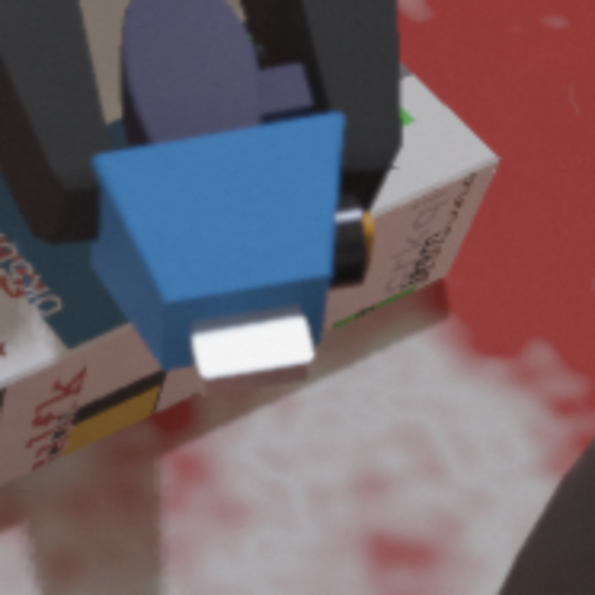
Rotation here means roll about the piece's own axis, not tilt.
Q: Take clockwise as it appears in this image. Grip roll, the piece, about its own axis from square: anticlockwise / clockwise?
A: Anticlockwise
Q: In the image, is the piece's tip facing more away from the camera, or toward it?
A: Toward
